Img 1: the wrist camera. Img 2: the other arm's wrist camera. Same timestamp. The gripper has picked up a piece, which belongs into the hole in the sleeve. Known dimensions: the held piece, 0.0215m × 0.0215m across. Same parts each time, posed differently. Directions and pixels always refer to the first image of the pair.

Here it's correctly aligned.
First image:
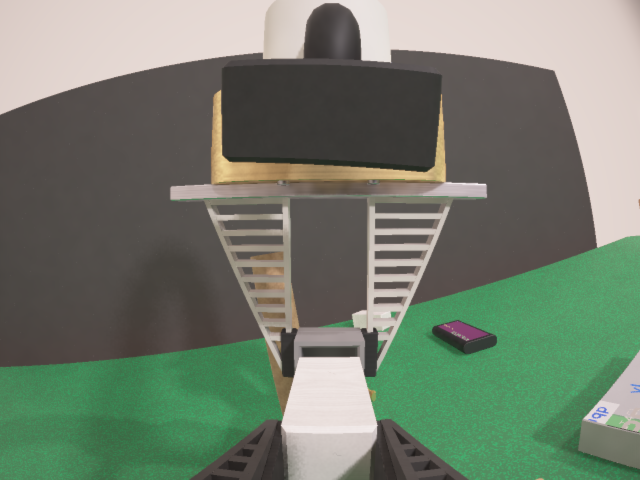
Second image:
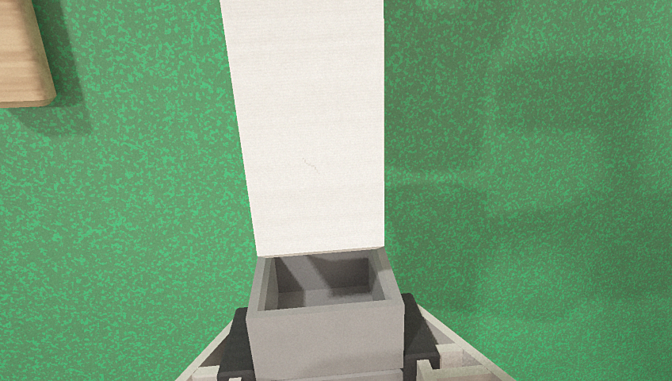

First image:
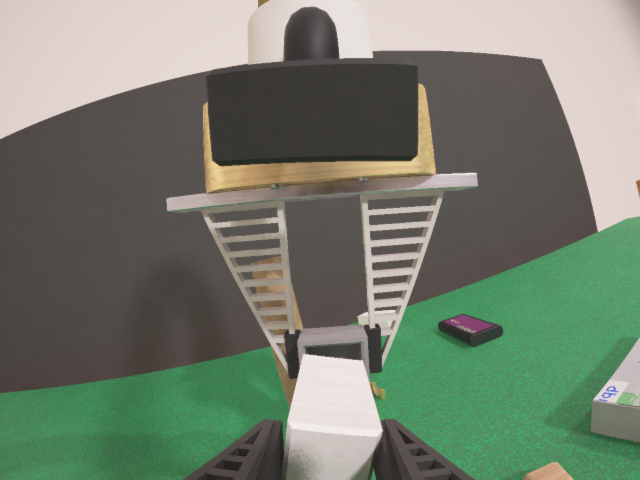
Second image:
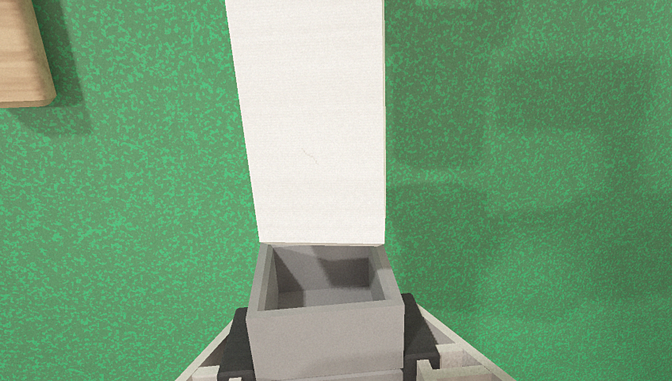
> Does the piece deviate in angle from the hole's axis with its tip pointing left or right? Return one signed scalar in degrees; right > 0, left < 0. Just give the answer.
0

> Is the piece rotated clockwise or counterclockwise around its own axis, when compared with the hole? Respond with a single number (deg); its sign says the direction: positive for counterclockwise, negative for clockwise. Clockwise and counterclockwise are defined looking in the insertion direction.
-11

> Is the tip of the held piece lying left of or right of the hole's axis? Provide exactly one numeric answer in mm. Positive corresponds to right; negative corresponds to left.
-2

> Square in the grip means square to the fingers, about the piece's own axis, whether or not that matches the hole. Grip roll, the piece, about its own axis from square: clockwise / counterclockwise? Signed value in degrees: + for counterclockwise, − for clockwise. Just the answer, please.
-7

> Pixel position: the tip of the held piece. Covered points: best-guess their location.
(329,383)

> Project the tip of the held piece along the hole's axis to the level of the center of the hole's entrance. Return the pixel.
(329,373)

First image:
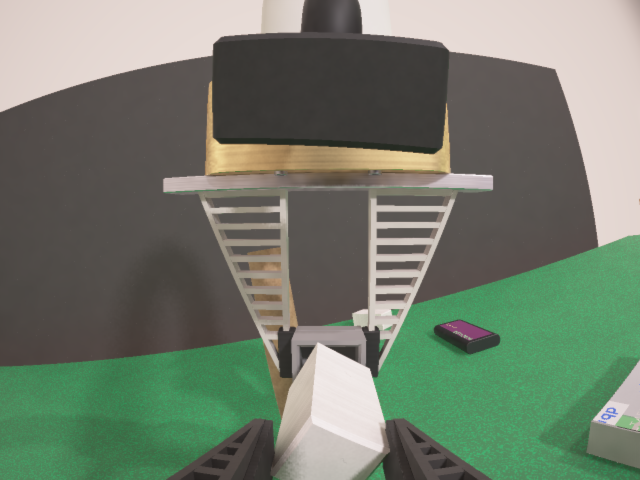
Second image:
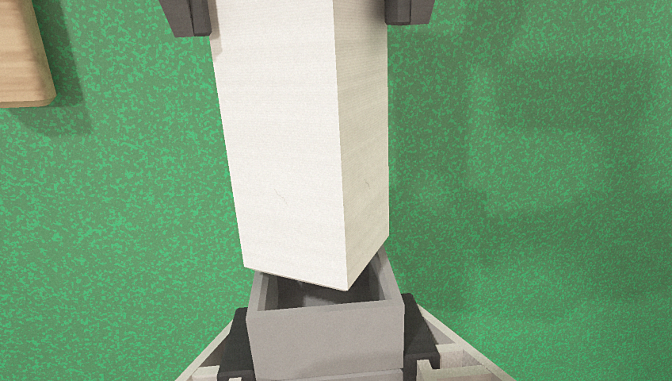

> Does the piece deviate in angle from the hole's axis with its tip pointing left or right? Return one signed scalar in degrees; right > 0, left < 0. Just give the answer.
0

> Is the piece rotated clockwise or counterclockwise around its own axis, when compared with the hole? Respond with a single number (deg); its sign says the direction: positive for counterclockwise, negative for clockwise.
-30

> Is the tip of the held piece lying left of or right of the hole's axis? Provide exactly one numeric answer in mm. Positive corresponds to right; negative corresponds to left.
0

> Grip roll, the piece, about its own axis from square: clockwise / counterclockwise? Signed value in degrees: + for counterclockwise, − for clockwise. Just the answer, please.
-30

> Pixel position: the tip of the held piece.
(329,378)

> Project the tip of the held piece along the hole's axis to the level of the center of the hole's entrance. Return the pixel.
(329,375)
